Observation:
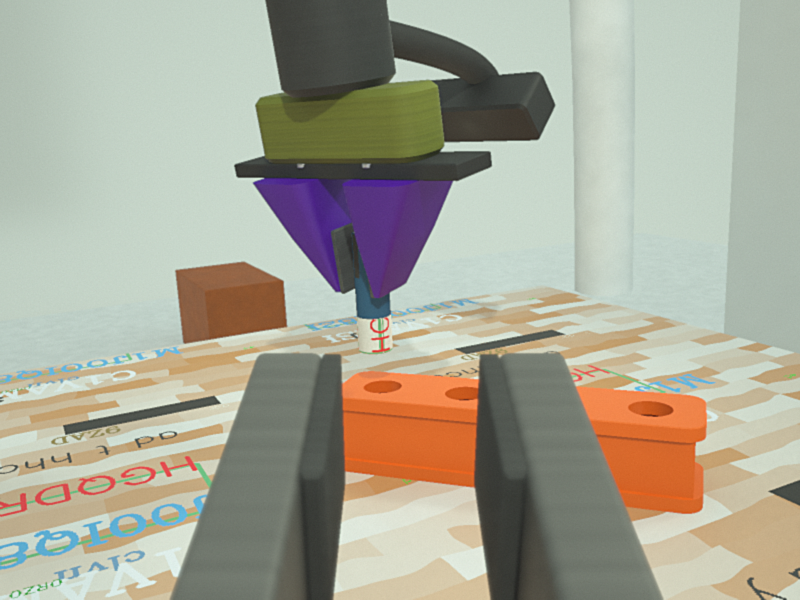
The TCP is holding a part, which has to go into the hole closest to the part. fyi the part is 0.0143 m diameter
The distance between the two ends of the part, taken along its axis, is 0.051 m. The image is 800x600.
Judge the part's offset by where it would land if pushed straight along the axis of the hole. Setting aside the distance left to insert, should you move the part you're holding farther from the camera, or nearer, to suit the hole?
Farther
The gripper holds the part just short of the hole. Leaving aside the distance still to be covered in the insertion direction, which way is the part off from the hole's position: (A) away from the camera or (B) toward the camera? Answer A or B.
B
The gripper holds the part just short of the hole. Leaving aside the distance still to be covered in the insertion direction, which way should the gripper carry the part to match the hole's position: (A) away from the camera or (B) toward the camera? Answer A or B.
A
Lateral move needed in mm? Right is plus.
2 mm
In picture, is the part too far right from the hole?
No
